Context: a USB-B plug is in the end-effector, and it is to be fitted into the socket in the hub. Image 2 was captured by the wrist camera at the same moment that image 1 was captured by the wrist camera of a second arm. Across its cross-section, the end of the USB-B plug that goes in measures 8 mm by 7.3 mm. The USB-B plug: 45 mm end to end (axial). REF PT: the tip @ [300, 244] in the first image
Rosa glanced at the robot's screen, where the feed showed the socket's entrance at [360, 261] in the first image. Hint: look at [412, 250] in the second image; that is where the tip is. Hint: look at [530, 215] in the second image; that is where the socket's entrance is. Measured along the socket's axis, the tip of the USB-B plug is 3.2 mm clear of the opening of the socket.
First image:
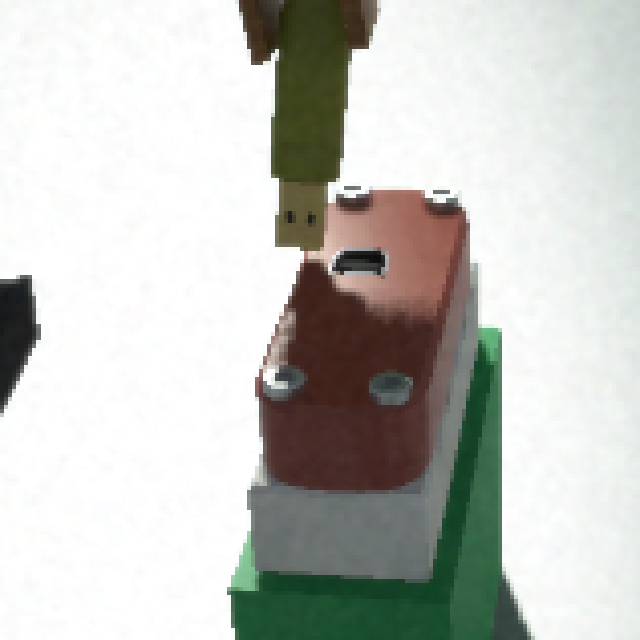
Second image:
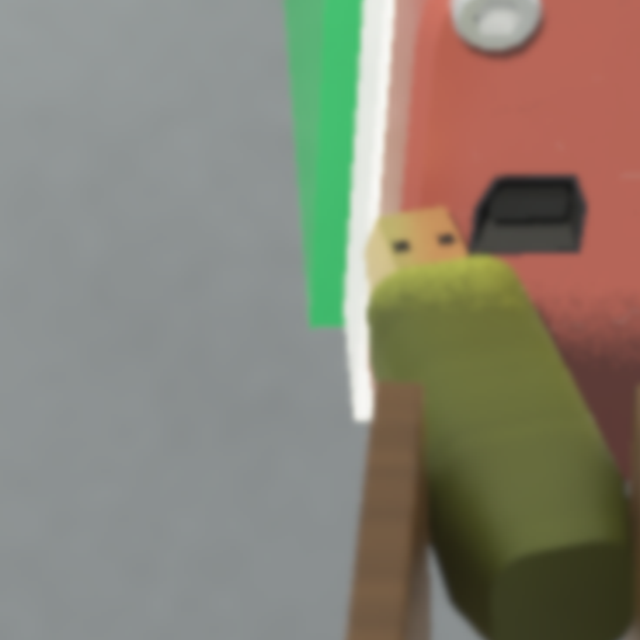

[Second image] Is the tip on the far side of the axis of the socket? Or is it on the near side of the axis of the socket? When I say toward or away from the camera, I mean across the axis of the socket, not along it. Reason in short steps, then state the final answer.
The second image: tip at [412, 250], socket at [530, 215]
The first image: tip at [300, 244], socket at [360, 261]
Let g be the gap along the axis, d the offset away from the second image's camera, and s the offset to the right in the second image
s ≈ -9.9 mm
In the second image it looks 0.8 mm out along the axis: 0.69 g + 0.72 d + 0.03 s = 0.8
In the first image it looks 3.4 mm out along the axis: 0.85 g - 0.52 d + 0.01 s = 3.4
Solving: g = 3.2 mm, d = -1.5 mm
Answer: near side
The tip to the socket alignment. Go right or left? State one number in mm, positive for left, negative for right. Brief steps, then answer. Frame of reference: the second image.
Tip at [412, 250], socket at [530, 215]
Gap along the axis ≈ 3.2 mm
Pushed straight in, it lands at [408, 223]
Its miss has a component of 120.9 px left
Scale that way ≈ 12.17 px/mm
Offset = 120.9 / 12.17 = 9.9 mm
Answer: -9.9
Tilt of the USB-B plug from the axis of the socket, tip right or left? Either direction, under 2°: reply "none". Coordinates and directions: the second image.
left
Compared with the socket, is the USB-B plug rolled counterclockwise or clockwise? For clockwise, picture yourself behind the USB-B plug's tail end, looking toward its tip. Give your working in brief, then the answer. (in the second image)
Across its tip, its midline runs from [363, 257] to [460, 242]
Matched to the socket, that would run from [363, 253] to [460, 246]
So it's rolled about 5° counterclockwise
Answer: counterclockwise
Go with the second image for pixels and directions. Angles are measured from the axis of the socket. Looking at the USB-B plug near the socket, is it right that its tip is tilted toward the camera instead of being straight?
No
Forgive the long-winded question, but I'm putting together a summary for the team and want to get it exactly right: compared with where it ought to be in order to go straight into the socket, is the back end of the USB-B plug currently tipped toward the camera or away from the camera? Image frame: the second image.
Toward
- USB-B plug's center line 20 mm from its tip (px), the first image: [308, 129]
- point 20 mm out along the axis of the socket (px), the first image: [354, 157]
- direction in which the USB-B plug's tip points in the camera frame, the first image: [-0.11, 0.95, 0.28]
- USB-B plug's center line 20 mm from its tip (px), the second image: [468, 380]
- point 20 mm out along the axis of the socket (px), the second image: [569, 396]
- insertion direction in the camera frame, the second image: [-0.14, -0.65, 0.75]
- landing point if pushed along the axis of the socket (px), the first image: [301, 260]
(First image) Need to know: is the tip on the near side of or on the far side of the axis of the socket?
far side
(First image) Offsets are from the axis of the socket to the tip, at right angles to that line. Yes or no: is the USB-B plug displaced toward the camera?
No
